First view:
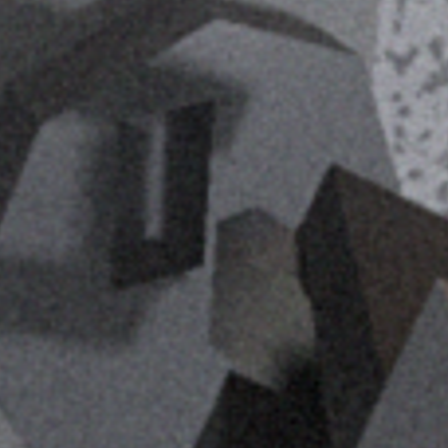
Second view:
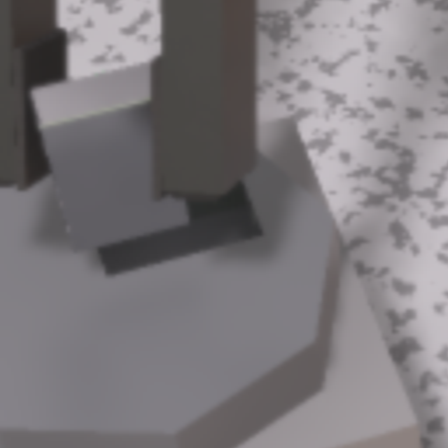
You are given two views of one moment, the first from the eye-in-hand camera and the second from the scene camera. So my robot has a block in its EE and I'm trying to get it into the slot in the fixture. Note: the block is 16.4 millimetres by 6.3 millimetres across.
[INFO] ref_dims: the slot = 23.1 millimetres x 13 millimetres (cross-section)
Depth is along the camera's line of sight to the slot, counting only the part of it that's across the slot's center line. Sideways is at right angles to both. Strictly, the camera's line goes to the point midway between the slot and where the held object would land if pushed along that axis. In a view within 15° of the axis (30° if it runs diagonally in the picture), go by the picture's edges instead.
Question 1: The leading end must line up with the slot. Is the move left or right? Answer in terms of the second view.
right
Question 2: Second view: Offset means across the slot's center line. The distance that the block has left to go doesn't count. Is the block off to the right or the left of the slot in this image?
The left
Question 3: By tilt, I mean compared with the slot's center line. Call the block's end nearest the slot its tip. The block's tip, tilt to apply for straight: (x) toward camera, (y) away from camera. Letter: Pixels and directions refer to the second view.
x
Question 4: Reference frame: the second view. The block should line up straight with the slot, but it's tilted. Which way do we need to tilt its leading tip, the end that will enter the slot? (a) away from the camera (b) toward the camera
b
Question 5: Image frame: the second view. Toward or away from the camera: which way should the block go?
Away from the camera
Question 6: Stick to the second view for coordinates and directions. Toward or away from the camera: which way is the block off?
Toward the camera
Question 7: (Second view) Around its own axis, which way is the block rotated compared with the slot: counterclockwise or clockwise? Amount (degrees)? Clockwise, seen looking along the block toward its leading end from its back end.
0 degrees
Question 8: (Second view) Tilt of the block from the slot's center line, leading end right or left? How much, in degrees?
1 degree left
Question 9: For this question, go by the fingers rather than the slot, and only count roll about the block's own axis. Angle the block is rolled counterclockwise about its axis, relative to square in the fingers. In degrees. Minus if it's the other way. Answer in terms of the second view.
25
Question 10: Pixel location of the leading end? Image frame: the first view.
[231, 273]
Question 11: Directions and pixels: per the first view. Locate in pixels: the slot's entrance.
[162, 196]
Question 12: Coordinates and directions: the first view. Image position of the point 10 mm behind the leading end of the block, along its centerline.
[288, 316]
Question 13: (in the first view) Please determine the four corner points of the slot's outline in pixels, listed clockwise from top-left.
[118, 120], [214, 99], [203, 266], [110, 293]
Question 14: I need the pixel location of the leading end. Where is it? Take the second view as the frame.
[126, 221]
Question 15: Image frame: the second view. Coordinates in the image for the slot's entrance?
[174, 225]
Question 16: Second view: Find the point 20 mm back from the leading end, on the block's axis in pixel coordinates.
[107, 138]
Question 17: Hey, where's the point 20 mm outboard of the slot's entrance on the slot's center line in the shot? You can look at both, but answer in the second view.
[152, 127]
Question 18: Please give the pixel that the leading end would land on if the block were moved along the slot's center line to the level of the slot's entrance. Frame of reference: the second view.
[136, 262]
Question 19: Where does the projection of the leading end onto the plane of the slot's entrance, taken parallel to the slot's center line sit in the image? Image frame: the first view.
[196, 236]
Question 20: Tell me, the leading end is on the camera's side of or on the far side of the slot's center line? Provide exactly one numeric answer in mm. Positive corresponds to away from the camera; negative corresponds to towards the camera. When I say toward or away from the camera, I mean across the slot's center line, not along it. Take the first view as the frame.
8.5
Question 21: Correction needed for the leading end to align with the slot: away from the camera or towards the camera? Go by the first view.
towards
